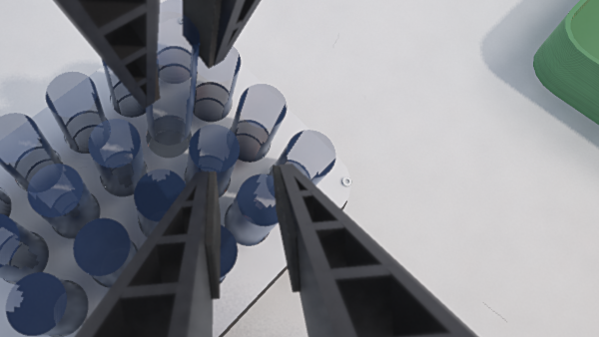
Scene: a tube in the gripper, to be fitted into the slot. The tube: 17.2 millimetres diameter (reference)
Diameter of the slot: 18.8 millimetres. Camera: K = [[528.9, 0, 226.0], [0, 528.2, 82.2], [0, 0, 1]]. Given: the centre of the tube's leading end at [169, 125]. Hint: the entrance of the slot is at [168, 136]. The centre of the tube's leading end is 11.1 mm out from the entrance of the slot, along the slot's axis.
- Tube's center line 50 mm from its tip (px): [169, 69]
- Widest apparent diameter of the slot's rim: 46 px
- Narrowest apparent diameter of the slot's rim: 43 px
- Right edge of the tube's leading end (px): [189, 125]
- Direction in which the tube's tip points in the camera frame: [-0.09, 0.42, 0.90]
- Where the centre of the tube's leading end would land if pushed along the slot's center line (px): [169, 134]
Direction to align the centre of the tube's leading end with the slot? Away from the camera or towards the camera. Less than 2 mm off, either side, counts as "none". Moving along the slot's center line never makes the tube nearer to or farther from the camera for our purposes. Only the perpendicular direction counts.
none
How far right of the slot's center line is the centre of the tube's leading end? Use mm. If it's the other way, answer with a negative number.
0.3
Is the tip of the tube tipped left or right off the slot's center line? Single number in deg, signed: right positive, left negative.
0
